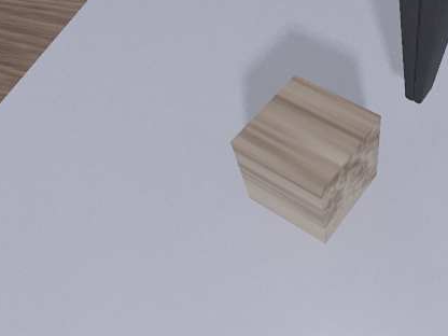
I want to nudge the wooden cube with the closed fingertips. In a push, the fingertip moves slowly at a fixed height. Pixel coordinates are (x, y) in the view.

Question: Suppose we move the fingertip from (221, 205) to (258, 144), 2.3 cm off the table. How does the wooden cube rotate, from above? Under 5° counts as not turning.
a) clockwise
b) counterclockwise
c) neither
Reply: a

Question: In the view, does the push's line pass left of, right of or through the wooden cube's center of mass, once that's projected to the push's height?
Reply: Left of it

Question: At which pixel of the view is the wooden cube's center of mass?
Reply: (310, 159)
